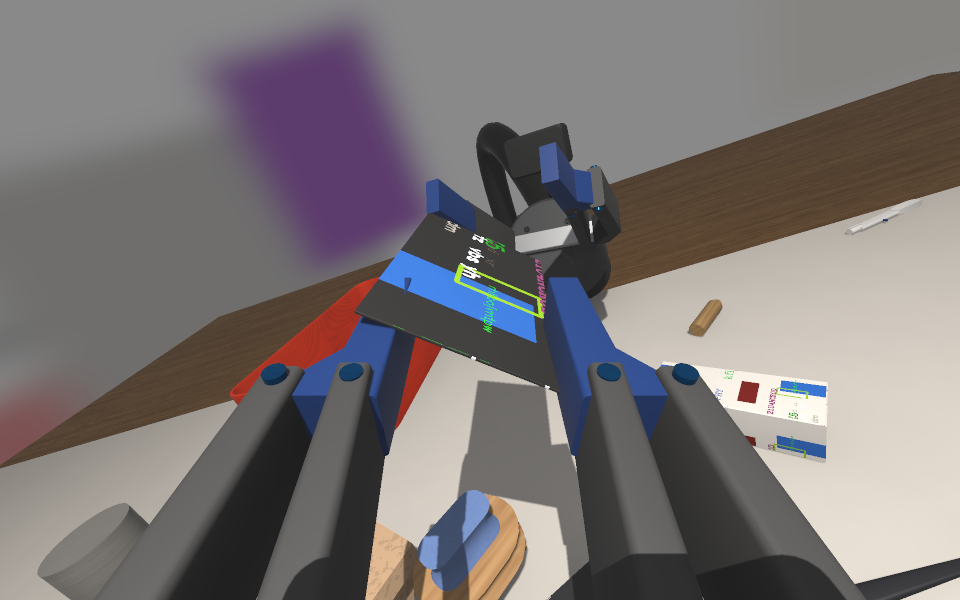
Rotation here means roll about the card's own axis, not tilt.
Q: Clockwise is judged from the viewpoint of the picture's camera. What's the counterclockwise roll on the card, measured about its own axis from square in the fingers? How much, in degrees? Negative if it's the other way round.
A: -23.1

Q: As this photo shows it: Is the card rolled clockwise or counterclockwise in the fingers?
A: Clockwise

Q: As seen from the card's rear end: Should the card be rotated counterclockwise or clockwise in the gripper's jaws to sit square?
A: Counterclockwise
